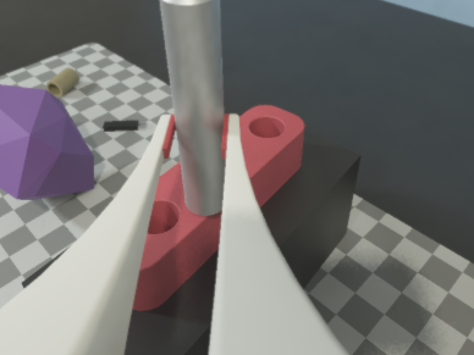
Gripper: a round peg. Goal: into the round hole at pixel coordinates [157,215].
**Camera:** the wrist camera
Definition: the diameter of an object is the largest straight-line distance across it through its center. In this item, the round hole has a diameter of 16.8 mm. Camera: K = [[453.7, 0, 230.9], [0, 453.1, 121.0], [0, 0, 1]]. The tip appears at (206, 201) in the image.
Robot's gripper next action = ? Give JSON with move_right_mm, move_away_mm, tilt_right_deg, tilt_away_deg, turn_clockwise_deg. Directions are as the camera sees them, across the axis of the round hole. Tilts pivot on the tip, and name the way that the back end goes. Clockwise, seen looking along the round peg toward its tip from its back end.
{"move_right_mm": -19.1, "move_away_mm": 0.0, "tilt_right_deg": 0, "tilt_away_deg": 3, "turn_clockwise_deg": 0}
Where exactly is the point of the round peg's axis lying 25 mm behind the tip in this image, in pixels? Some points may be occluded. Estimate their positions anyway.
(202, 154)
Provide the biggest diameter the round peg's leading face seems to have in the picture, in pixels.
34
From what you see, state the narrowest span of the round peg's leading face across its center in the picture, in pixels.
26
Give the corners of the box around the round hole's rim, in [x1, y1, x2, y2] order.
[135, 199, 179, 233]
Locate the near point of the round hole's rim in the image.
(158, 232)
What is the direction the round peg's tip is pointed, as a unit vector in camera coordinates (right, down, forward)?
[0.02, 0.77, 0.64]
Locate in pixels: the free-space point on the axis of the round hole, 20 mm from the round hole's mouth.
(150, 177)
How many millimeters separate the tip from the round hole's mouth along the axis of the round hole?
3.6 mm
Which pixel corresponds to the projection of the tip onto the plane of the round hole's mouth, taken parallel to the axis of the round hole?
(206, 208)
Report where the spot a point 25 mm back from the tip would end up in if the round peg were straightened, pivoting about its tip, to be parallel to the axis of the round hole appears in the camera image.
(202, 151)
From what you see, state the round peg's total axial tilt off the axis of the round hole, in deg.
3
